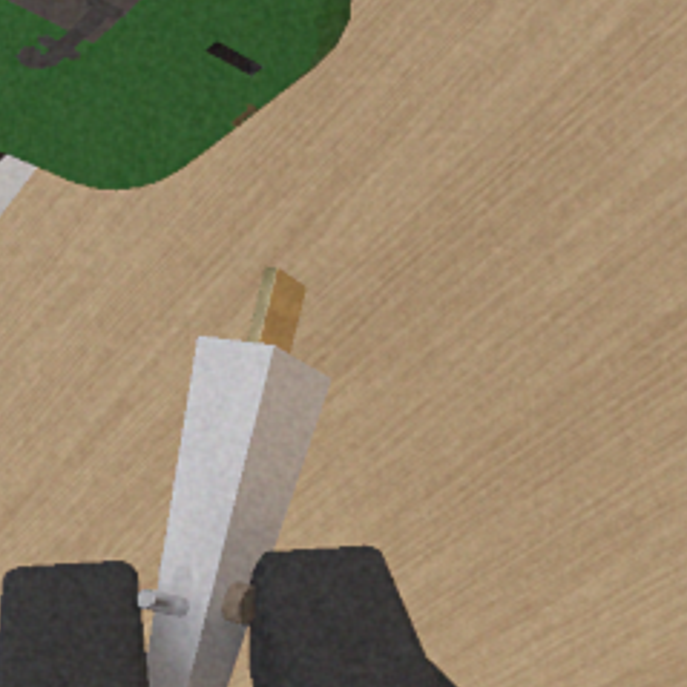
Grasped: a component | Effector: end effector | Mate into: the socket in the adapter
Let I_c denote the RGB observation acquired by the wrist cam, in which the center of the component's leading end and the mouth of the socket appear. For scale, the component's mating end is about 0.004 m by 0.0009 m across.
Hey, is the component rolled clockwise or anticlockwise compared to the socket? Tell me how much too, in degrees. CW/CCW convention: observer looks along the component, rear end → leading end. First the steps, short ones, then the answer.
Across its leading end, its midline runs from (279, 276) to (292, 277)
Matched to the socket, that would run from (281, 276) to (291, 276)
So it's rolled about 18° clockwise
Answer: Clockwise, 18°
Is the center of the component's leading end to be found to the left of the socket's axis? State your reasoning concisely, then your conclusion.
Leading end at (286, 276), socket at (234, 58)
Gap along the axis ≈ 16.4 mm
Pushed straight in, it lands at (261, 58)
Its miss has a component of 27.4 px to the right
Scale that way ≈ 15.54 px/mm
Offset = 27.4 / 15.54 = 1.8 mm
Answer: No
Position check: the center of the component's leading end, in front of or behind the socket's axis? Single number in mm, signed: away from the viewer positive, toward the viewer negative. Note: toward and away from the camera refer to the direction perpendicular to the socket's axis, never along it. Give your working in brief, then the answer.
Leading end at (286, 276), socket at (234, 58)
Gap along the axis ≈ 16.4 mm
Pushed straight in, it lands at (261, 58)
Its miss has a component of 3.6 px away from the viewer
Scale that way ≈ 10.4 px/mm
Offset = 3.6 / 10.4 = 0.3 mm
Answer: 0.3
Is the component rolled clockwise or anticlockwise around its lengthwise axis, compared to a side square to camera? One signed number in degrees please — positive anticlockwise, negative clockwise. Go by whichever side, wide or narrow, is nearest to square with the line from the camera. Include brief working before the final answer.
Across its leading end, its midline runs from (279, 276) to (292, 277)
Square to the camera, that would run from (278, 274) to (293, 278)
So it's rolled about 31° anticlockwise
Answer: 31
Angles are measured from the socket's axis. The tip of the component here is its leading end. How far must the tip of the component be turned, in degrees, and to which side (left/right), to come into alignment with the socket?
20 degrees, left
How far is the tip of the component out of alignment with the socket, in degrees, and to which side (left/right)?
20 degrees, right
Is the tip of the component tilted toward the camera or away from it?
toward
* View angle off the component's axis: 77°
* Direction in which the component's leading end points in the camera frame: [0.24, -0.97, -0.02]
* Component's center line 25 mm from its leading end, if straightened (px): (330, 666)
